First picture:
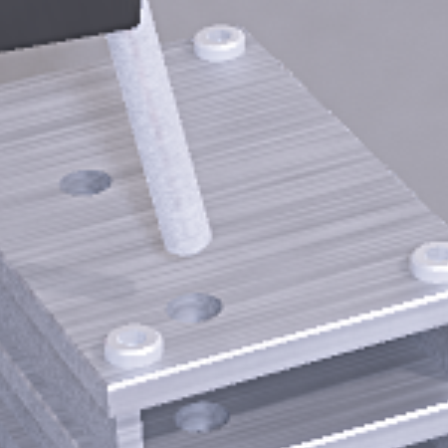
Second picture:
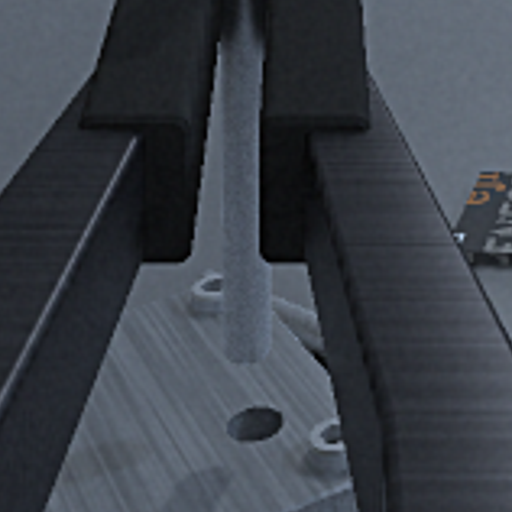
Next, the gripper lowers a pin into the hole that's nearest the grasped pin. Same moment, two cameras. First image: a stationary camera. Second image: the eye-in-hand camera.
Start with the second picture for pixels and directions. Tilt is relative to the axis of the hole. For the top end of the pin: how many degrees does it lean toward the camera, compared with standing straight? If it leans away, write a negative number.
+9.6°
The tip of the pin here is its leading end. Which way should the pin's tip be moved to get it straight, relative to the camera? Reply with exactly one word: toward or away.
toward
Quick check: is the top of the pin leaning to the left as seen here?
No.
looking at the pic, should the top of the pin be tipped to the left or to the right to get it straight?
left
